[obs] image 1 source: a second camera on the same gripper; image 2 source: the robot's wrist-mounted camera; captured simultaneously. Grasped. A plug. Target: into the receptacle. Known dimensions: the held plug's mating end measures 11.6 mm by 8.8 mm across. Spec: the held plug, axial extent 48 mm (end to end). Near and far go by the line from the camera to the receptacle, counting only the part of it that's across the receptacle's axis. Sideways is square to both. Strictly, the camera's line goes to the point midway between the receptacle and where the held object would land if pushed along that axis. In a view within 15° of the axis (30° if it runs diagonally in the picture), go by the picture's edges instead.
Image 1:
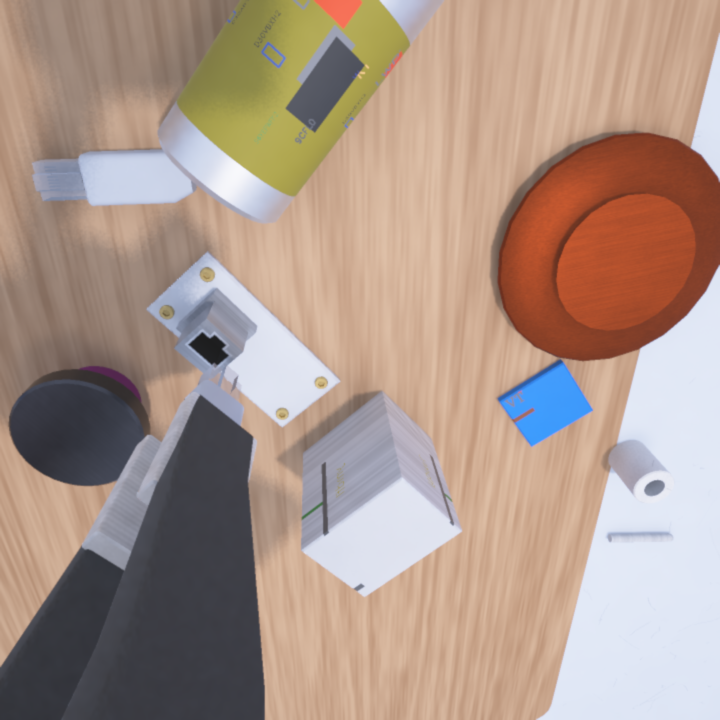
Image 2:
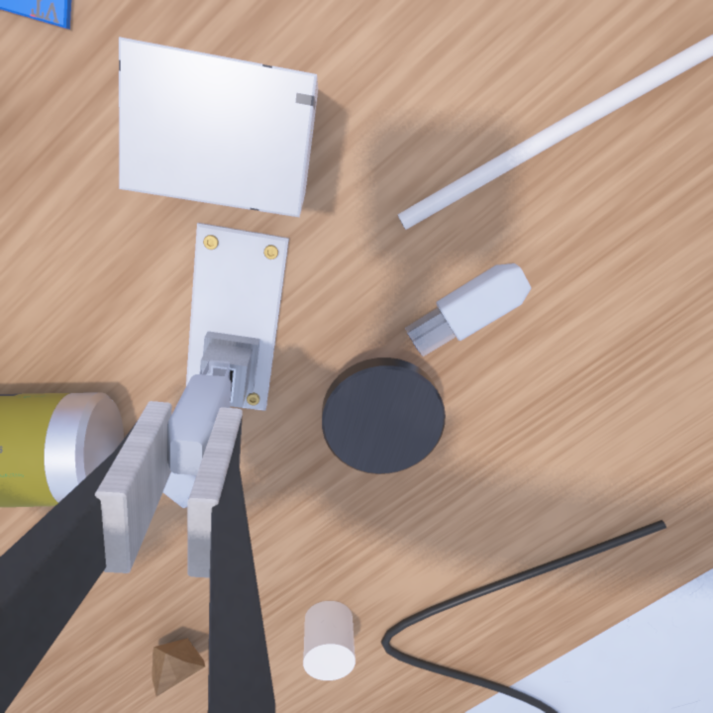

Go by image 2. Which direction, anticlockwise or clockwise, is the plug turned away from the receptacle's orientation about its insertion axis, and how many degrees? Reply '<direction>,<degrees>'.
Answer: anticlockwise,3
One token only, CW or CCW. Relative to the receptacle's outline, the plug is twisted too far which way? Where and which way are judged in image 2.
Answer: CCW
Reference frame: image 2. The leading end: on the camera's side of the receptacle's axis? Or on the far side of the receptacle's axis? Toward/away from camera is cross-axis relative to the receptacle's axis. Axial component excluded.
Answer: camera's side
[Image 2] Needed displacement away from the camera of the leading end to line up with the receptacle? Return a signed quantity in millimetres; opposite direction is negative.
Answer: 7.7
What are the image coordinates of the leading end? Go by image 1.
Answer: (221, 380)
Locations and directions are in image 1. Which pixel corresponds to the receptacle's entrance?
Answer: (208, 350)
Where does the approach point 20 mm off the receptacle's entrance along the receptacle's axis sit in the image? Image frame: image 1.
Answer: (197, 378)
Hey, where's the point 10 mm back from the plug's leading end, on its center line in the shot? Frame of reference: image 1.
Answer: (216, 395)
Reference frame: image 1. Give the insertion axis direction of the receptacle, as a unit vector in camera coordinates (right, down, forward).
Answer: [-0.08, -0.45, 0.89]
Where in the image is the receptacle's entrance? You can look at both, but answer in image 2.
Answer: (221, 384)
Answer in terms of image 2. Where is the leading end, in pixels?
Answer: (219, 376)
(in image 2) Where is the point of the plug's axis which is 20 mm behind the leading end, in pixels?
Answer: (207, 405)
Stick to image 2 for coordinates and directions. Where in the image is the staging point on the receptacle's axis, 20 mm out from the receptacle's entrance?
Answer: (211, 411)
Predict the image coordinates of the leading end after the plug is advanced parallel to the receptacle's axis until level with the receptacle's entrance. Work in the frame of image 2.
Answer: (224, 364)
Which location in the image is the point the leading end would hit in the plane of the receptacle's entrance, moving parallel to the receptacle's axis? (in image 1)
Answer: (226, 365)
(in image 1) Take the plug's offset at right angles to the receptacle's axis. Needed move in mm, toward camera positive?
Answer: 3.7 mm
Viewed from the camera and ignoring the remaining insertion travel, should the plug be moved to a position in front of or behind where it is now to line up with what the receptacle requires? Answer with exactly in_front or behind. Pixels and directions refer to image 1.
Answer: in_front
